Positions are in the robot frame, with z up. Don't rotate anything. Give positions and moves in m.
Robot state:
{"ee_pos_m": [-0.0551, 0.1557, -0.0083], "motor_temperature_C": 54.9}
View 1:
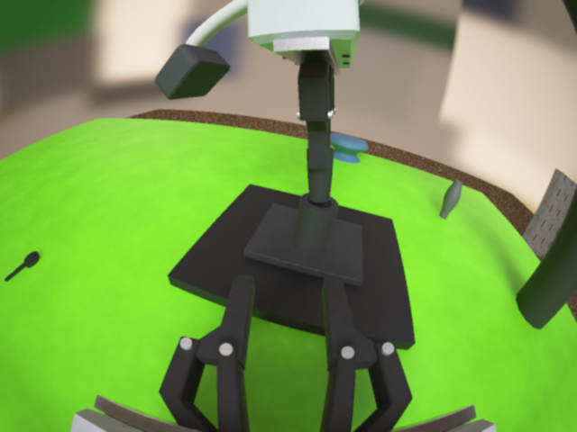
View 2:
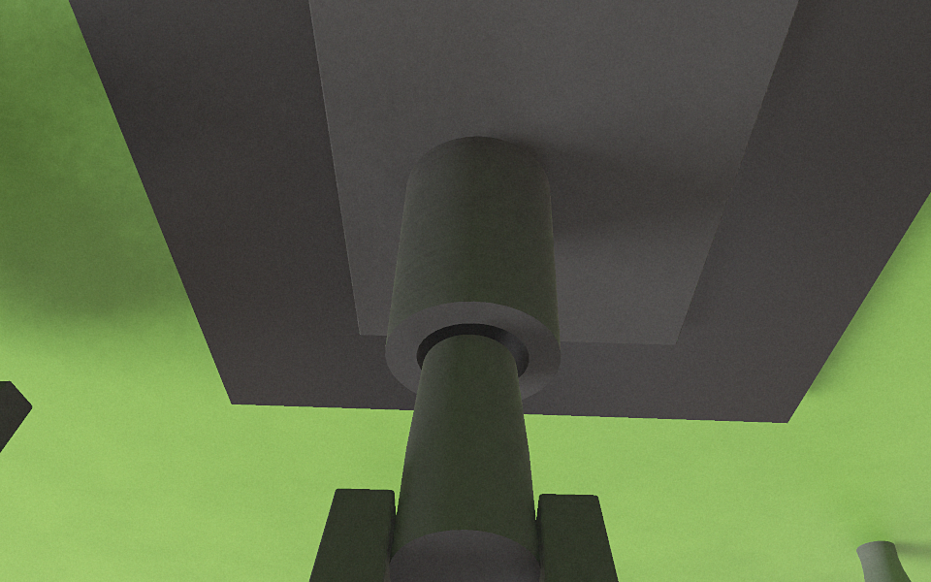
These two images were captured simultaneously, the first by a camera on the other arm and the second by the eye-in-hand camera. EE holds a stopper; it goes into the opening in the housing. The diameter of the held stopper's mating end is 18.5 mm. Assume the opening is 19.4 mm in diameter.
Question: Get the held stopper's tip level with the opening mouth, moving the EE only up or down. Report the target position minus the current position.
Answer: [0.0000, 0.0000, -0.0030]

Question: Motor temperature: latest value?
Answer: 54.9 C
